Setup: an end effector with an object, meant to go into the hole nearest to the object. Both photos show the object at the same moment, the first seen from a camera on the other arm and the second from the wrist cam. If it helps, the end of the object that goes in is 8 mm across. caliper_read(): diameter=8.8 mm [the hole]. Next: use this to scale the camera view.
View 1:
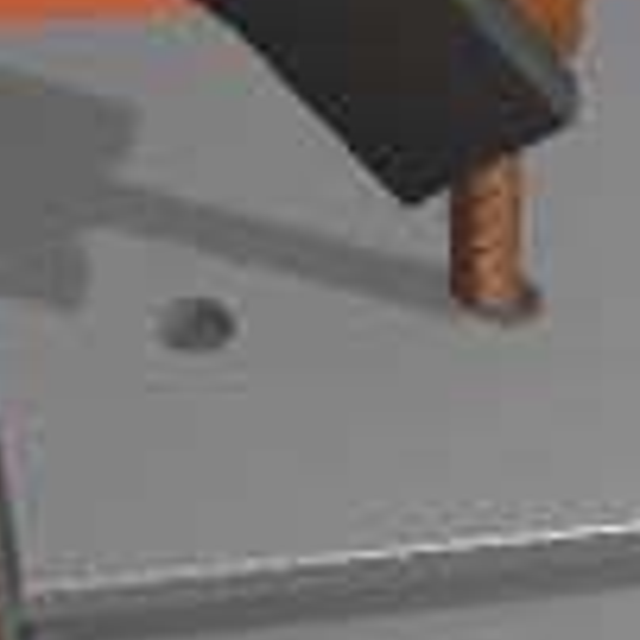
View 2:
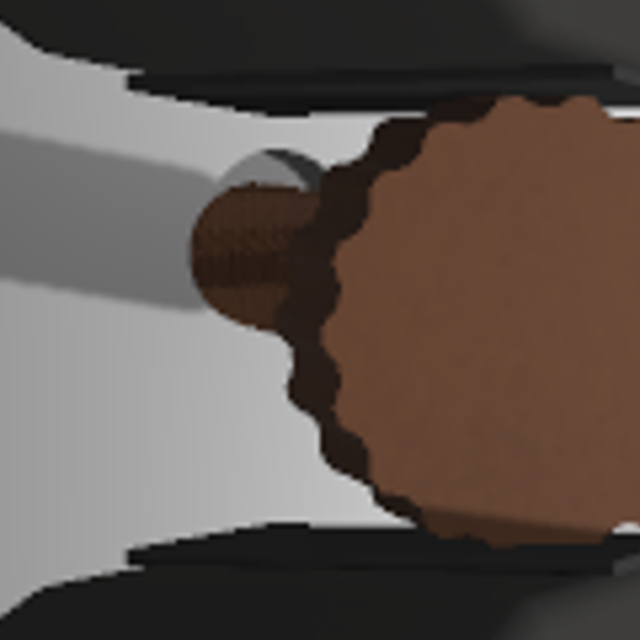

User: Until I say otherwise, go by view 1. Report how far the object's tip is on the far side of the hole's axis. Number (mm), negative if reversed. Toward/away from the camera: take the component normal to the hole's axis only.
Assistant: -1.4

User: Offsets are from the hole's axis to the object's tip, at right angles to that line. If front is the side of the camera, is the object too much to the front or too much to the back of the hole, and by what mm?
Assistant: Too much to the front, 1.4 mm.

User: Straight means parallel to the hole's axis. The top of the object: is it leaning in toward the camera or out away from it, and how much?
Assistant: In toward the camera, 4 degrees

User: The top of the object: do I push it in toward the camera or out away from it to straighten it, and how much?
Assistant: Out away from the camera, 4 degrees

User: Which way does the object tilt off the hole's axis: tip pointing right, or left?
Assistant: Right

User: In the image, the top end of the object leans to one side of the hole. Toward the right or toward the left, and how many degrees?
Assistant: Toward the left, 6°

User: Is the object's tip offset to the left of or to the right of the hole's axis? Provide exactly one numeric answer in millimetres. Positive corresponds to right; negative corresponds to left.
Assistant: -2.3
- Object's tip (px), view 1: [483, 286]
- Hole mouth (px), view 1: [502, 297]
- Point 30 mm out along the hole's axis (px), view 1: [539, 85]
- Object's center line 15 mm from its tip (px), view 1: [484, 188]
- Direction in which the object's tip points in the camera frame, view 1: [0.06, 0.73, 0.68]
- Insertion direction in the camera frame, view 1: [-0.06, 0.77, 0.64]
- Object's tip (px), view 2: [256, 253]
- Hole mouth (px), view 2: [279, 229]
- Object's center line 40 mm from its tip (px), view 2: [514, 319]
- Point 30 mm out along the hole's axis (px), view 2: [526, 223]
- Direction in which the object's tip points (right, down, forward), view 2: [-0.32, -0.09, 0.94]
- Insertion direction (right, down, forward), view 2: [-0.43, -0.02, 0.90]
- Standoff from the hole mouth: 2.4 mm
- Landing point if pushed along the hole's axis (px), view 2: [240, 253]
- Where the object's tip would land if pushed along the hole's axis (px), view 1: [481, 302]

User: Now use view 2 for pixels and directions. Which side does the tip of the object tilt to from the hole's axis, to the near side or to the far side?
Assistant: Far side

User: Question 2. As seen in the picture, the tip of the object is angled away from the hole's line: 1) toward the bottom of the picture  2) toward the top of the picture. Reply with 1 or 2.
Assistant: 2

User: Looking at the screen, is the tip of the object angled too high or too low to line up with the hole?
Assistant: Too high

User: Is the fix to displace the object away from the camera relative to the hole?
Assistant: Yes

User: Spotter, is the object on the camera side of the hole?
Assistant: Yes
